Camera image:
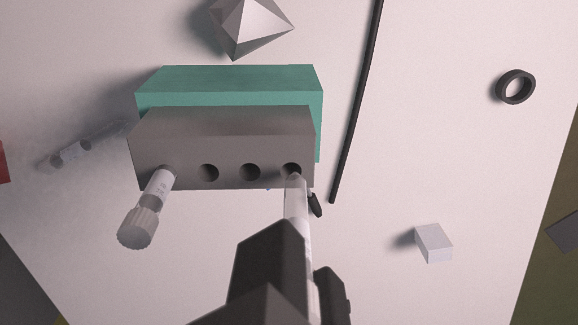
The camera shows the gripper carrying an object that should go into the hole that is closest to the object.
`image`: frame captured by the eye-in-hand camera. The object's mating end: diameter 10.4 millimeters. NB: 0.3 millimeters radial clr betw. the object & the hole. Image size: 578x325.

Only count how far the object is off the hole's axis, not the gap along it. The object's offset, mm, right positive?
1.9 mm
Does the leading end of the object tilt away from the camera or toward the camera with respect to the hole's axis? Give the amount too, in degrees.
2° away
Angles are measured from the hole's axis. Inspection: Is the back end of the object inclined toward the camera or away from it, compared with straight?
The back end is inclined 2° toward the camera.
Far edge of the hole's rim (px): [291, 180]
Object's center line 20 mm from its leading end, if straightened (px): [297, 197]
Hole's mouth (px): [291, 171]
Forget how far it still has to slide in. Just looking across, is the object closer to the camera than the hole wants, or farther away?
closer
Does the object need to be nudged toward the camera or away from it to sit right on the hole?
Away from it
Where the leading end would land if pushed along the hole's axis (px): [294, 169]
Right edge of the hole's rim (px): [301, 170]
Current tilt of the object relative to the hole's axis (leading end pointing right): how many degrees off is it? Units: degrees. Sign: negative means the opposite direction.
3
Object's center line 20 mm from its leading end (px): [295, 196]
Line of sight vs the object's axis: 30°
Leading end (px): [295, 173]
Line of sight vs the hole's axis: 32°
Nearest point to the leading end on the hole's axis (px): [291, 176]
